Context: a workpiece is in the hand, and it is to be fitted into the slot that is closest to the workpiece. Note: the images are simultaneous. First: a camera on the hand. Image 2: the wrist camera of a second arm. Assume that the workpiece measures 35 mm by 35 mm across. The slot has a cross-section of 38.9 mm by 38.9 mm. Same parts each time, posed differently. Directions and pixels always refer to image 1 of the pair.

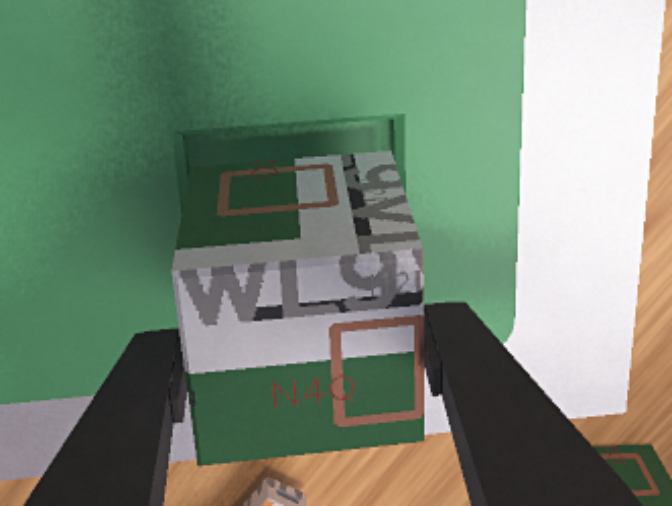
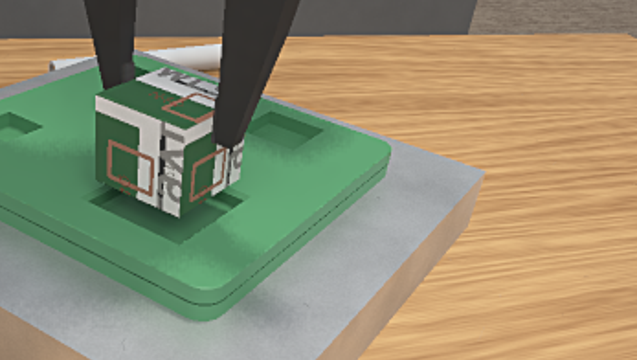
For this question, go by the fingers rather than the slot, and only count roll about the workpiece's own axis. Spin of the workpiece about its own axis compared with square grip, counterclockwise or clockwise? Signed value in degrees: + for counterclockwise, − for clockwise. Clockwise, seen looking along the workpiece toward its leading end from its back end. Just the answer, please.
0
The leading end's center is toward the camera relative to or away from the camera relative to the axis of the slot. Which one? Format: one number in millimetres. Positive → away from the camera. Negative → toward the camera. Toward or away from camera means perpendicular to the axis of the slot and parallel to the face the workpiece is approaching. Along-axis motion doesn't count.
0
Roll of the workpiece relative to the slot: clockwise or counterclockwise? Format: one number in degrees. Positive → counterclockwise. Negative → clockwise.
0
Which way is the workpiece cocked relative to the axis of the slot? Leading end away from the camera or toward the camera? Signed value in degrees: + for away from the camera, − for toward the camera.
0
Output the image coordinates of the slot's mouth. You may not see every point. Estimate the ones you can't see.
[296, 223]

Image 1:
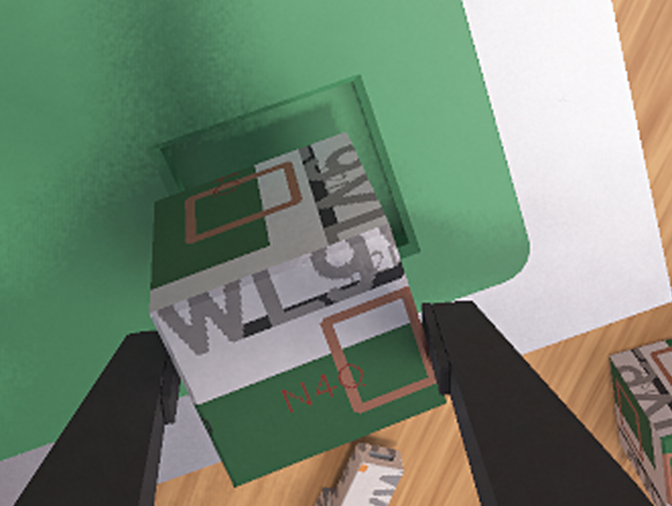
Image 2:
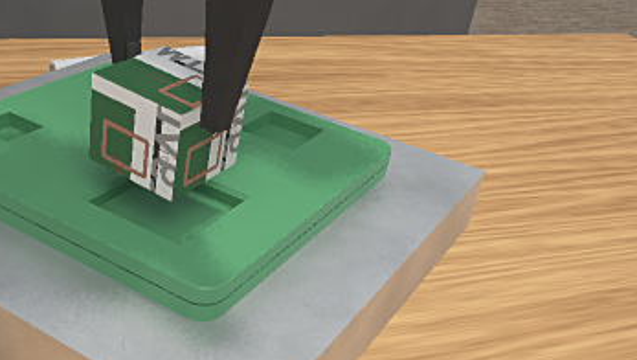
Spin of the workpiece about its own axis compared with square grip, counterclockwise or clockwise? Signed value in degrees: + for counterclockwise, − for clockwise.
14
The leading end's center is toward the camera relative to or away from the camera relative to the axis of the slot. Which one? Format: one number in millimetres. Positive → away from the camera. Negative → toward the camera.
1
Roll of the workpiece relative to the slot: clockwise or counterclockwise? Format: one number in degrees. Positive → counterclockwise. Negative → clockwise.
-1
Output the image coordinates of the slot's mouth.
[290, 202]

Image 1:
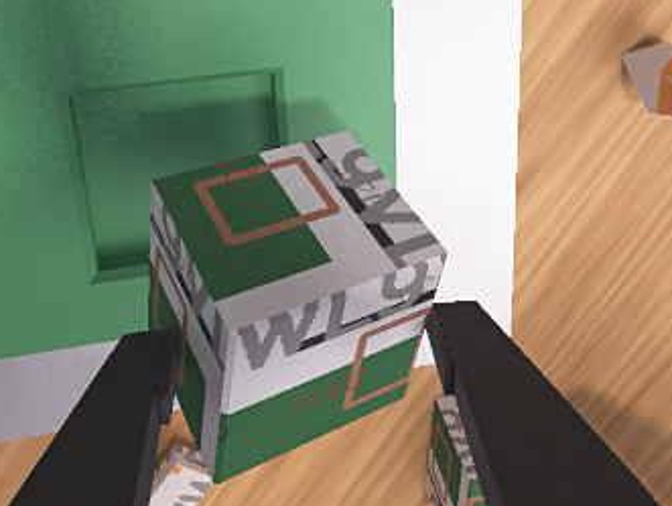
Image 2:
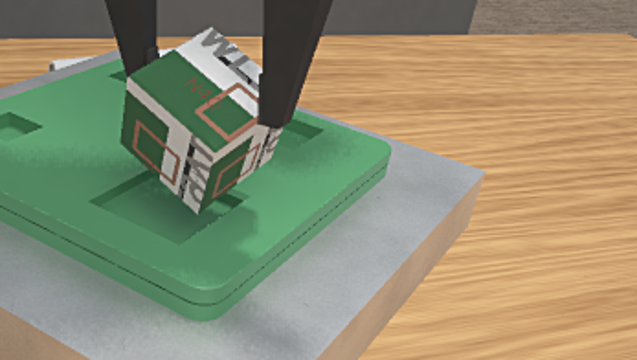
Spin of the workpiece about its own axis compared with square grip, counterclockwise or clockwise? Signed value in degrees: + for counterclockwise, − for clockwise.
-10
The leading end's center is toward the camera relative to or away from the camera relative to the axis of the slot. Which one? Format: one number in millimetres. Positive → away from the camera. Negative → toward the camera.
0
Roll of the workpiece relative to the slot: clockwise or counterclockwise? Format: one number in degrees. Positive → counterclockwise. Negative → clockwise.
-6
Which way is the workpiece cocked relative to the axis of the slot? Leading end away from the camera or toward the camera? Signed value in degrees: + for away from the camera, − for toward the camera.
-17
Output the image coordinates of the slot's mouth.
[184, 178]

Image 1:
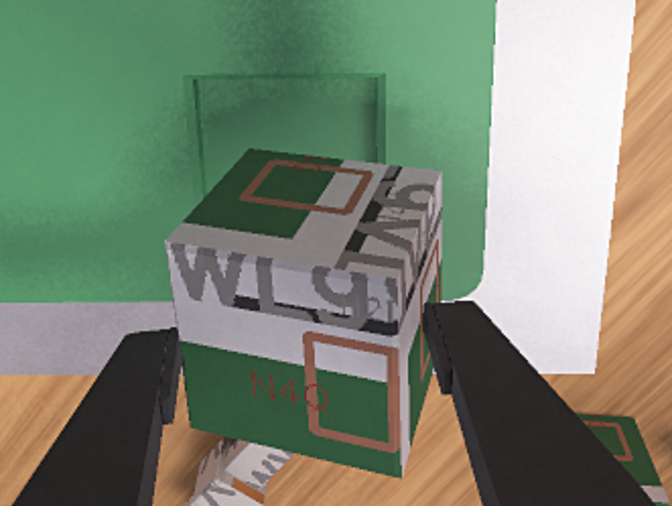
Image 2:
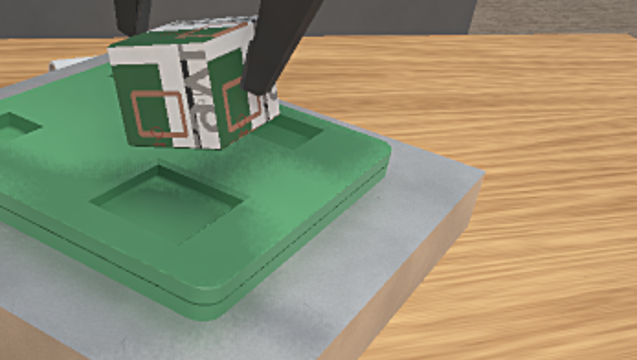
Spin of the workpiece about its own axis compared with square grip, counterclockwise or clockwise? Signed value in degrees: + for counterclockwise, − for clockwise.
0
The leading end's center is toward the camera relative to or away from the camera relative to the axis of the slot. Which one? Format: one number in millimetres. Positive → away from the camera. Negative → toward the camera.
-1
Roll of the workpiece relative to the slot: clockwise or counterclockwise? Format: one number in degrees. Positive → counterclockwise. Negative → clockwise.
1
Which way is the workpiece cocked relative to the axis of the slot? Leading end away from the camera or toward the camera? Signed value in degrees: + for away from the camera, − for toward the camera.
-2
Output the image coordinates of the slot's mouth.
[287, 164]
